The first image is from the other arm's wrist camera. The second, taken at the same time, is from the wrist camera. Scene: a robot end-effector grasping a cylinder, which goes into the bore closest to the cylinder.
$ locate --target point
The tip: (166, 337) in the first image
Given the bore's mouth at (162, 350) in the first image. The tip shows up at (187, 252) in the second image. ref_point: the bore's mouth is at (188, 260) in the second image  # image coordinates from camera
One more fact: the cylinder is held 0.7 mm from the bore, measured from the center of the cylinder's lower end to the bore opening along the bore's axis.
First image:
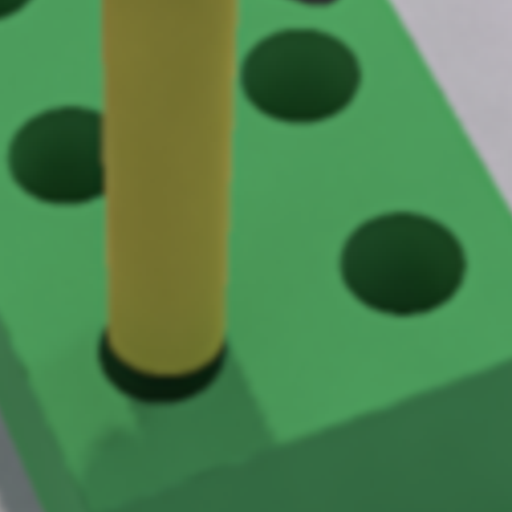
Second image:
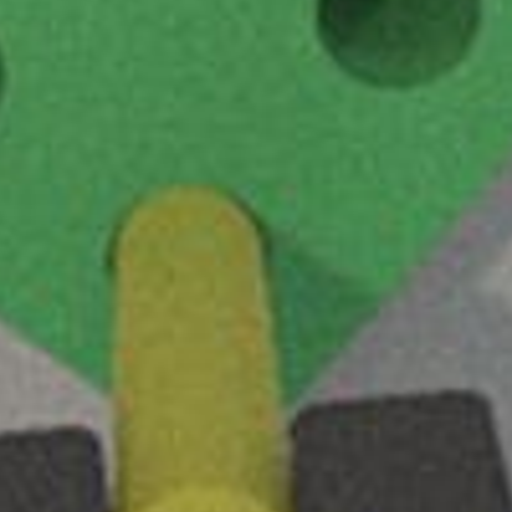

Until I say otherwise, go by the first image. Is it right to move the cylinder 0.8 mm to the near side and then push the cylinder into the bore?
No. Swing the cylinder's tail end 4° left and 7° to the near side, pivoting on its tip. Then make that move, and push it straight in.
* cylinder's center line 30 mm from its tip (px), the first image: (169, 61)
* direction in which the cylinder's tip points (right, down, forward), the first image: [-0.03, 0.56, 0.83]
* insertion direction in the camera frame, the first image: [0.02, 0.44, 0.90]
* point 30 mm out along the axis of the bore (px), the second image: (208, 473)
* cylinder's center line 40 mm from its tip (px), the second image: (200, 457)
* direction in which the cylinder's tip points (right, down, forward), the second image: [0.02, -0.32, 0.95]
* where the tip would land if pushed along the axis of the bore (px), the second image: (187, 248)
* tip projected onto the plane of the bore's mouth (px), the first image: (166, 341)

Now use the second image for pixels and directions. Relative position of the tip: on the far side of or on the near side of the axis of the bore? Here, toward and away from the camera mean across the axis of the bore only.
near side
